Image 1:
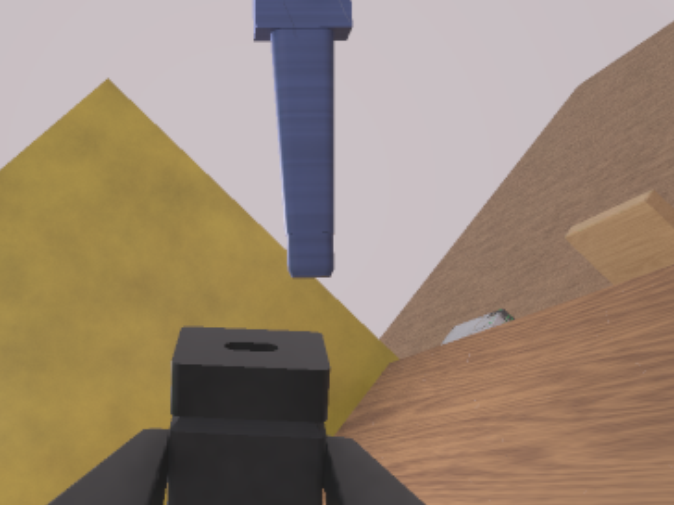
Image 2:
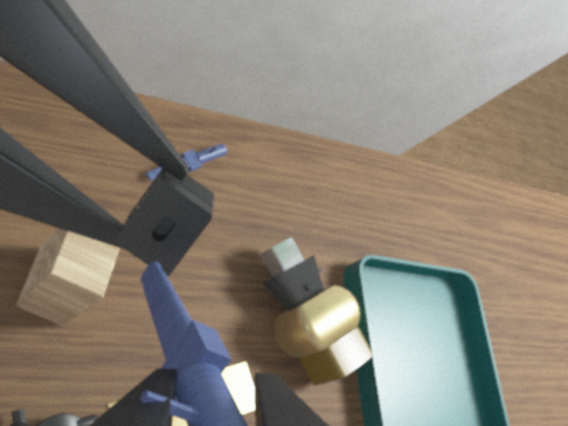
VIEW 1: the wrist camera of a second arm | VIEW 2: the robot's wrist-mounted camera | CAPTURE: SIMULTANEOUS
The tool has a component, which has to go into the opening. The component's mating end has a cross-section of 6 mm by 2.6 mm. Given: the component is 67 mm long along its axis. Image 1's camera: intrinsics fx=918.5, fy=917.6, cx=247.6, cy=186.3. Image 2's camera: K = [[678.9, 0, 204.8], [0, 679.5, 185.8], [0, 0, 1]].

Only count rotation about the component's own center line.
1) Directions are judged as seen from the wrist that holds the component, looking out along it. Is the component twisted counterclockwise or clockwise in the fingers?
Clockwise
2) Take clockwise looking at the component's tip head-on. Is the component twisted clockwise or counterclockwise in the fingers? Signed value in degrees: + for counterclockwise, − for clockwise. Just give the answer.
31
